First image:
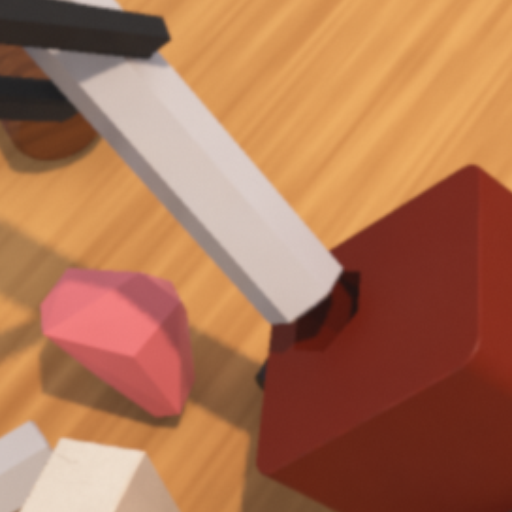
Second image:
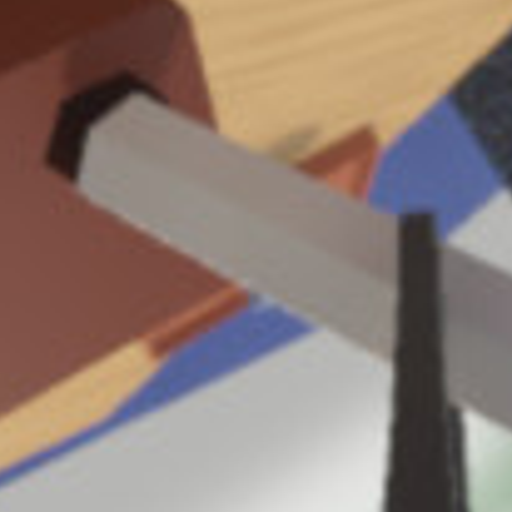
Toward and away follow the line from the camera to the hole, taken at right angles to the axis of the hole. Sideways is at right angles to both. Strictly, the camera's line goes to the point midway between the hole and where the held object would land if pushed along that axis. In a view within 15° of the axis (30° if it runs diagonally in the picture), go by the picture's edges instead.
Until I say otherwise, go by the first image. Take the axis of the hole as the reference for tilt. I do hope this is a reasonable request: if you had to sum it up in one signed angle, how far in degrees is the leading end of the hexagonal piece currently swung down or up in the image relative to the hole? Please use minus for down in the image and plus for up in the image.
-17°
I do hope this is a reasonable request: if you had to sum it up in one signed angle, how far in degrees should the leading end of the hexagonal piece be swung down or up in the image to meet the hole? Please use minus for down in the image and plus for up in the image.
+17°
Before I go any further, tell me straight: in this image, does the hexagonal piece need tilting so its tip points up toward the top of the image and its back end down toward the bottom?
Yes
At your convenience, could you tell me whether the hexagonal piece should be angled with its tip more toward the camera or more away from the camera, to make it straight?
Away
